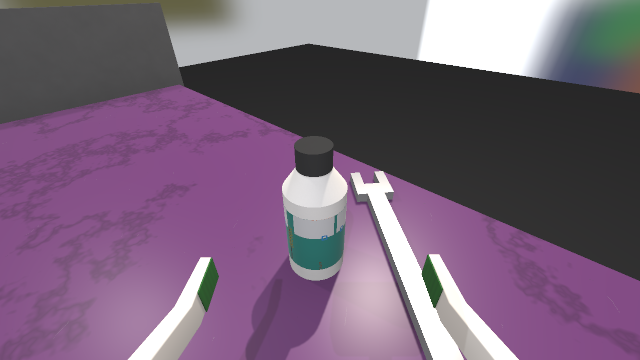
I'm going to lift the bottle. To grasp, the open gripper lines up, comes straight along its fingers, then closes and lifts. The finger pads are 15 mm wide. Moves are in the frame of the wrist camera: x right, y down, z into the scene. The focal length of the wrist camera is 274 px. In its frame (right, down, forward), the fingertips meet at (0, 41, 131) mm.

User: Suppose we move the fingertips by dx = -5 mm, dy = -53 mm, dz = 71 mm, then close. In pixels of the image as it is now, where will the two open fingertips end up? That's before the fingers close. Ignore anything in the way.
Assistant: (245, 165) and (380, 163)

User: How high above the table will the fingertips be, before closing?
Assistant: 105 mm

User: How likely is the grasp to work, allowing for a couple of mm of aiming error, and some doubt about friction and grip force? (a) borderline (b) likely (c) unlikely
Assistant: b

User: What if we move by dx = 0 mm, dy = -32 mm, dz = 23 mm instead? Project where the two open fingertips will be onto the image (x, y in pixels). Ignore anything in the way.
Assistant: (231, 197) and (408, 195)

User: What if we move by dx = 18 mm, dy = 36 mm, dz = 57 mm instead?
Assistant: (273, 293) and (418, 291)

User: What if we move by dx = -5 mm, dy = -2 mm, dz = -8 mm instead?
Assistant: (198, 268) and (419, 265)

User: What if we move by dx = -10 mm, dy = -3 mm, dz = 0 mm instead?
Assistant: (195, 261) and (403, 258)
